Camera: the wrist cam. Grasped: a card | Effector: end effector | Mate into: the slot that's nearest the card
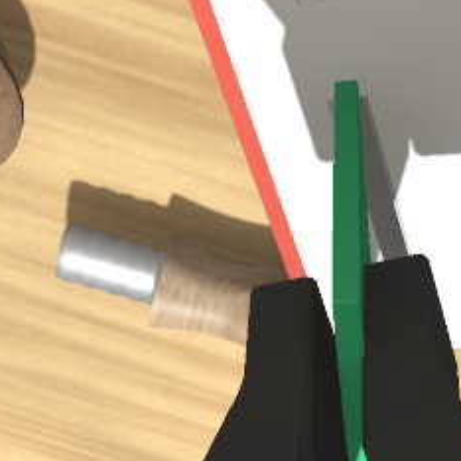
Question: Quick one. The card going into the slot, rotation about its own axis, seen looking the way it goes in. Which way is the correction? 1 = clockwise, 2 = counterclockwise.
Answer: 2
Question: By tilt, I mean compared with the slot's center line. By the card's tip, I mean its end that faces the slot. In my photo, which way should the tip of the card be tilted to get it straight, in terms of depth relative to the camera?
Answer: Toward the camera
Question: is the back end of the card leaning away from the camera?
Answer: no
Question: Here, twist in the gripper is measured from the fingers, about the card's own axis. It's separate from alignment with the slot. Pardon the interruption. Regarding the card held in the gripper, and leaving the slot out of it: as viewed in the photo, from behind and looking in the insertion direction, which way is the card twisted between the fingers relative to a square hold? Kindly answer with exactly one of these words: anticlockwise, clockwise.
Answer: clockwise
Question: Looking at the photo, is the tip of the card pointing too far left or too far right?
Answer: It's pointing too far left.
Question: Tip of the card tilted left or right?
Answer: Left
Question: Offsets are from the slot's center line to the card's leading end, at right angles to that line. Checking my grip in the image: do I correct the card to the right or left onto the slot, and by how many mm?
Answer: Right, 3 mm
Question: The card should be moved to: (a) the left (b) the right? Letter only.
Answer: b
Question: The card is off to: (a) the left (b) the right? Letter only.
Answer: a
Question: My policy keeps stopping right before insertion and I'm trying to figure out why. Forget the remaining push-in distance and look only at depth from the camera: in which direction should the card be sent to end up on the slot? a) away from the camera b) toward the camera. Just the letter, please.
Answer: a
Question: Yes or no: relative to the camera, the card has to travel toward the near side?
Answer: No
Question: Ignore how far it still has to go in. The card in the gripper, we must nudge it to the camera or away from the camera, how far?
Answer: Away from the camera, 2 mm.
